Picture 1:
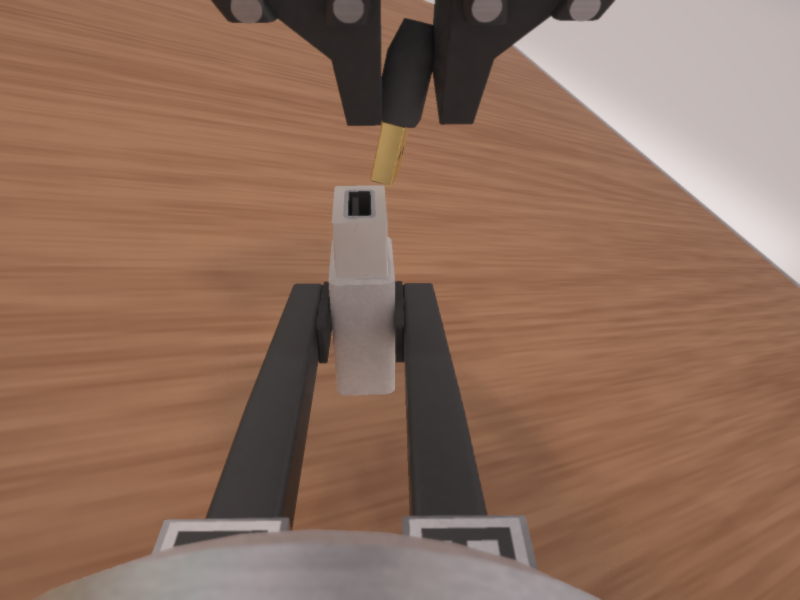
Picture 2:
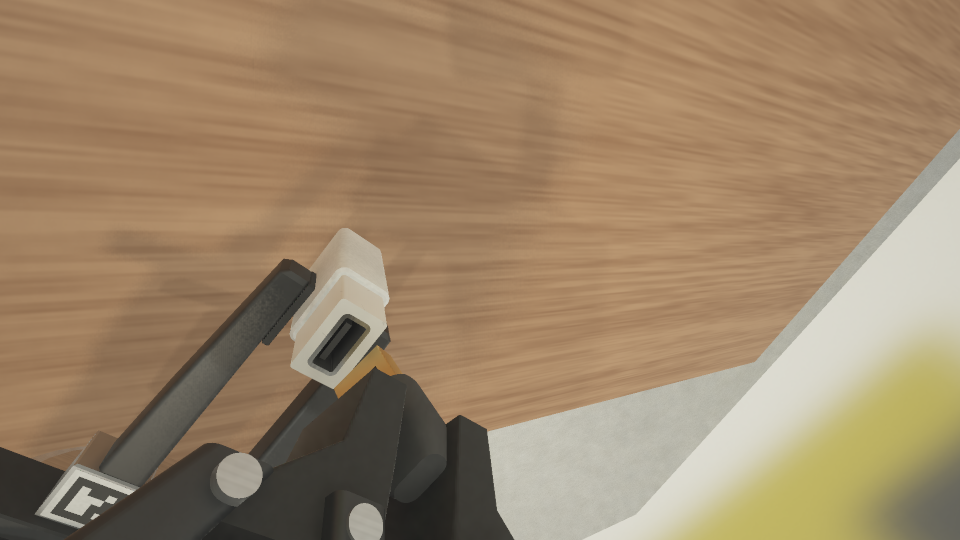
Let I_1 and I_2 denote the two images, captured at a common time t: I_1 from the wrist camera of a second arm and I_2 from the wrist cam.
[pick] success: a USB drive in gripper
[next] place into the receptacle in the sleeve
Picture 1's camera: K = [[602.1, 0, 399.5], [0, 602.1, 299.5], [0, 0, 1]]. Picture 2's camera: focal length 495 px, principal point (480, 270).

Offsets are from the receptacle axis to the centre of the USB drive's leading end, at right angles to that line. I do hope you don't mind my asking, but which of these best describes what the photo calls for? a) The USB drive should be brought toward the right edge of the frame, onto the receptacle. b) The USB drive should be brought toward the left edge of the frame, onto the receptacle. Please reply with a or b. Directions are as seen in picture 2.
b
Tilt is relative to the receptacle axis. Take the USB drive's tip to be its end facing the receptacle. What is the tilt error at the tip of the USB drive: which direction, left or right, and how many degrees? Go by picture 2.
Left, 15.0°
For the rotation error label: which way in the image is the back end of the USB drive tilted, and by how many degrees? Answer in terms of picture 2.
Right, 15.0°
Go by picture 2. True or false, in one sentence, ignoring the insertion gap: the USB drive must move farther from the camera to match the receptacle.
False, it must not move farther from the camera.
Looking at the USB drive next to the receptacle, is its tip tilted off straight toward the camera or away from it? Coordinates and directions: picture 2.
Its tip is tilted off toward the camera.
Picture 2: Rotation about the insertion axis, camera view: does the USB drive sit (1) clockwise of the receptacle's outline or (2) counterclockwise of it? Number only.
1
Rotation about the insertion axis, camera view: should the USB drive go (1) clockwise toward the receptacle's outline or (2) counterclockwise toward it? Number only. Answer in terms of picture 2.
2
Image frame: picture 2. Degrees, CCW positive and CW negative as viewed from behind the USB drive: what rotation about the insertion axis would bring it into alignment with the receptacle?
11.4°
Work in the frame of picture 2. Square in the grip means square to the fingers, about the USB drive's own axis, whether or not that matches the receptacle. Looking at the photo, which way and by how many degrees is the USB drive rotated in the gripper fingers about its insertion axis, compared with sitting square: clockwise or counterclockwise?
clockwise, 10.5°
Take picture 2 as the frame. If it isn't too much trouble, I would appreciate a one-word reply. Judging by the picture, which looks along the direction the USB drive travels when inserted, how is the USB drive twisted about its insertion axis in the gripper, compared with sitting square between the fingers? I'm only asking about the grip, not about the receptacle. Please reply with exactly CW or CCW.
CW
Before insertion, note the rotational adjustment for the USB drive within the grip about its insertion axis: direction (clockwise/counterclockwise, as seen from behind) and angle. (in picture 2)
Counterclockwise, 10.5°
